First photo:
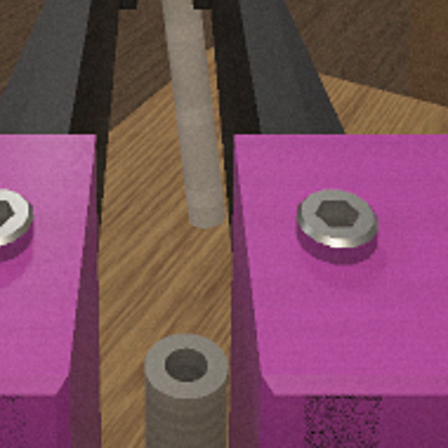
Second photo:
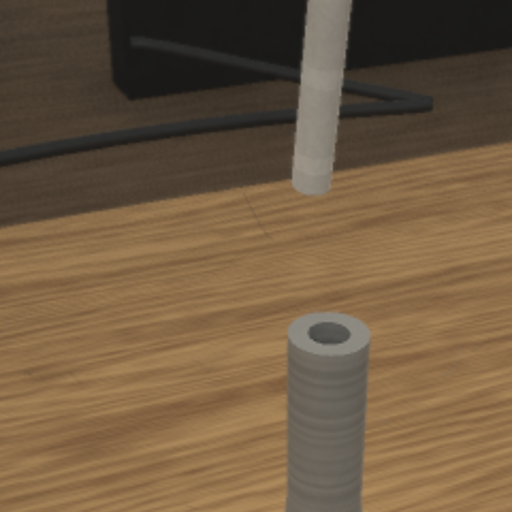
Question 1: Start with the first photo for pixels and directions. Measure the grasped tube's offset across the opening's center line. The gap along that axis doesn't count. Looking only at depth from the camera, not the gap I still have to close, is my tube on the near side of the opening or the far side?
It's on the far side.
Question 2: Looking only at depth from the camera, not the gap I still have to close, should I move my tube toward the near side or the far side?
Toward the near side.
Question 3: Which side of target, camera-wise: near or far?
Far.
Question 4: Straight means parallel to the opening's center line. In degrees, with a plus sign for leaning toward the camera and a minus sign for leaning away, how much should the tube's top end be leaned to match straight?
+3°
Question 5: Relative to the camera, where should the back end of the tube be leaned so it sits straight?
Toward the camera
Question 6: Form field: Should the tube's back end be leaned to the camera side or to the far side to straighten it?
The back end should be leaned 3° to the camera side.
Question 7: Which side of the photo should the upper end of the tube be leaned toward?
The right.
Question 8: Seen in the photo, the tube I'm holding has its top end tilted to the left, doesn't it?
Yes
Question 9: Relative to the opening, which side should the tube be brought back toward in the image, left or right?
Left
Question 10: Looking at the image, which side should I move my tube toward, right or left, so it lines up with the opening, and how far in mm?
Left, 2.9 mm
